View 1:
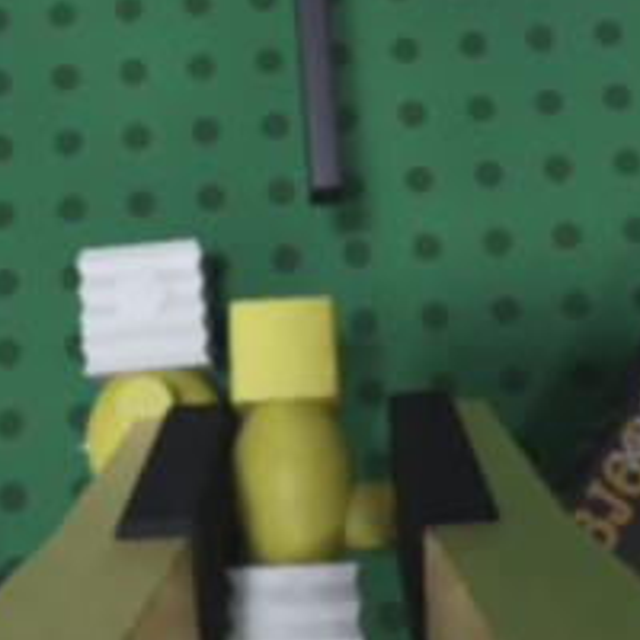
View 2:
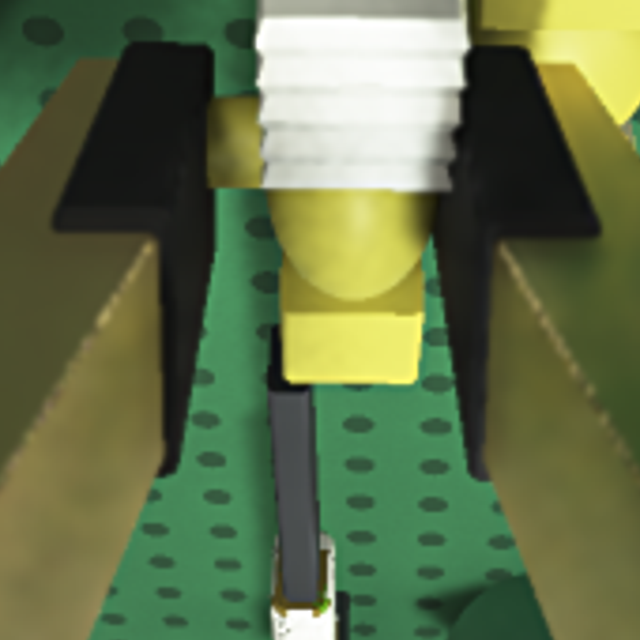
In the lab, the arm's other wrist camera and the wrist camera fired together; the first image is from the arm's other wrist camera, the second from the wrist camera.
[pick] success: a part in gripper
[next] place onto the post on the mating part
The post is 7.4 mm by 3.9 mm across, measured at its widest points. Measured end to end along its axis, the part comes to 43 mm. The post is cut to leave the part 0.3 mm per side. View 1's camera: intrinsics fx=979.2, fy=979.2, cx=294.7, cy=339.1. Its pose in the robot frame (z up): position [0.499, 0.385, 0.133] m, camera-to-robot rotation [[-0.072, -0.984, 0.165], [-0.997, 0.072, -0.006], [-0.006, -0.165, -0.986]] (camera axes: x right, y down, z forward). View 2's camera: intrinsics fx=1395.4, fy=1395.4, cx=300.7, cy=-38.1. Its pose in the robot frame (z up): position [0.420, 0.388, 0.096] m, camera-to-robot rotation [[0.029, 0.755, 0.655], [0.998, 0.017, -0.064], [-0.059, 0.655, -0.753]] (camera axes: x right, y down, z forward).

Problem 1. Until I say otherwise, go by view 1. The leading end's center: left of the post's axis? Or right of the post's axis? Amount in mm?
left, 5.8 mm

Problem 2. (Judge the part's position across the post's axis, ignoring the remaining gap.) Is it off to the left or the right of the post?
left

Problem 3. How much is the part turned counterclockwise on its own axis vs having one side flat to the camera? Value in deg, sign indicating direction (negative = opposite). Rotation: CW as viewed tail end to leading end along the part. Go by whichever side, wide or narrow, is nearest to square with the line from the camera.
3

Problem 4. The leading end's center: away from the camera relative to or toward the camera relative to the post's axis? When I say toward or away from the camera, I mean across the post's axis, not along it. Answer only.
toward

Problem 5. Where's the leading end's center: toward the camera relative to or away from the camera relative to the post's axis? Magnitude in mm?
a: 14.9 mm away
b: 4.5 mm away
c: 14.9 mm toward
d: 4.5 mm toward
d

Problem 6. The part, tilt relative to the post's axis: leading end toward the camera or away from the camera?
away

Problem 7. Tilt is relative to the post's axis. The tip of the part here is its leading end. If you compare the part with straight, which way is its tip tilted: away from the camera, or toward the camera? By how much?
Away from the camera, 4 degrees

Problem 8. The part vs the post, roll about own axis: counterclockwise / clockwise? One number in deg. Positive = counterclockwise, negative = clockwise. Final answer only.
2

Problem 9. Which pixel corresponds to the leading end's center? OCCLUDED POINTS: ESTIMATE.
[285, 315]

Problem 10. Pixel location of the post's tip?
[326, 196]

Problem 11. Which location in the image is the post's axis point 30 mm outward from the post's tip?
[346, 450]

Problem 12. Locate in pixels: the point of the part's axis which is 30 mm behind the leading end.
[297, 592]

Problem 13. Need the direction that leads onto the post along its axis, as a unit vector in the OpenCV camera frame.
[-0.07, -0.98, 0.16]

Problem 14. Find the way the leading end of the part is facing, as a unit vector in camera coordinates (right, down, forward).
[-0.05, -0.97, 0.23]

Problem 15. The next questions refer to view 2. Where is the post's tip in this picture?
[289, 358]

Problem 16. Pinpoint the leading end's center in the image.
[349, 306]

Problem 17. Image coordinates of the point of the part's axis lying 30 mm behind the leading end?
[356, 74]

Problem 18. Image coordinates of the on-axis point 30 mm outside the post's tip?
[277, 145]

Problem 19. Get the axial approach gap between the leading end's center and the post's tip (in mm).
14.8 mm

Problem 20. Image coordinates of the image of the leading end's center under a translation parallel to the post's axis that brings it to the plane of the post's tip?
[350, 401]

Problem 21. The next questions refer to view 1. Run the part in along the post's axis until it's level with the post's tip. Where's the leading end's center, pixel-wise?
[275, 188]
